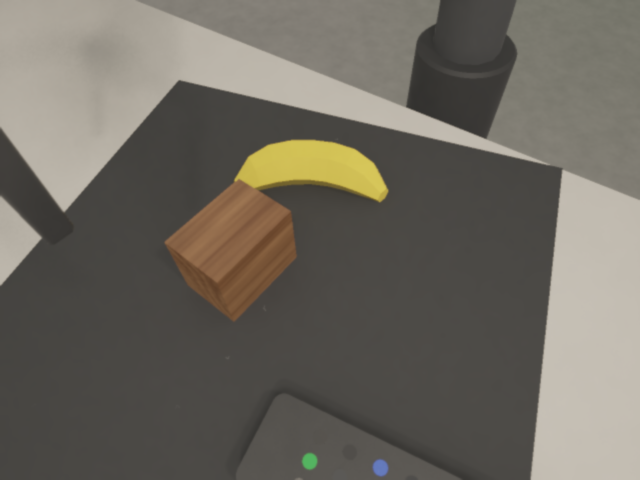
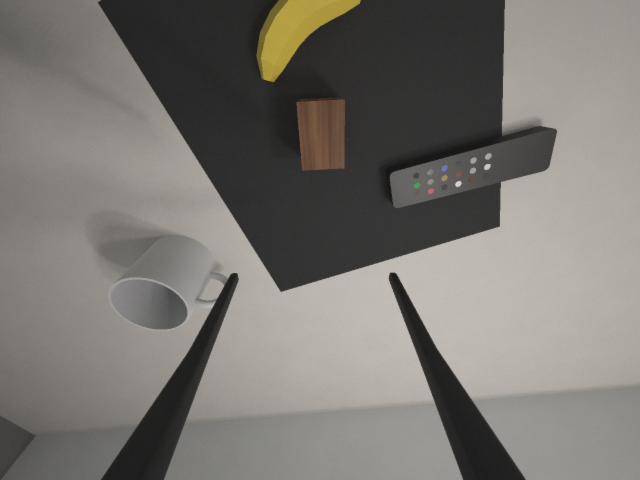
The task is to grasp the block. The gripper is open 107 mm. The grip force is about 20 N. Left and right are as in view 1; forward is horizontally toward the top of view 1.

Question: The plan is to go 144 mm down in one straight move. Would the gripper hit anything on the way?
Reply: No.
